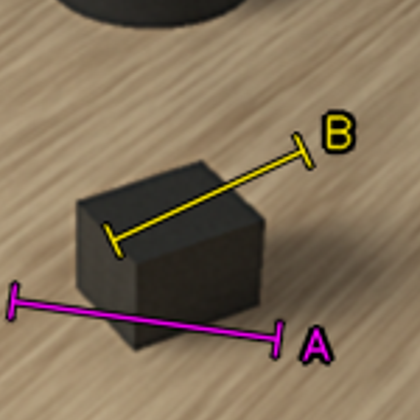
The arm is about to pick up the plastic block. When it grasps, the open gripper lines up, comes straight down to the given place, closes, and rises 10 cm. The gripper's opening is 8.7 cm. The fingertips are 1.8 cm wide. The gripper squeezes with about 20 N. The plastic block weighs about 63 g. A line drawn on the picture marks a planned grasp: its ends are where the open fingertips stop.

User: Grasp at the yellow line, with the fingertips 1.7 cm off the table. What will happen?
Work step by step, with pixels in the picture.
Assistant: Open fingertips: [113, 240] and [303, 151]
Way in: a finger hits the plastic block at [107, 191].
Answer: A finger hits the plastic block on the way in.
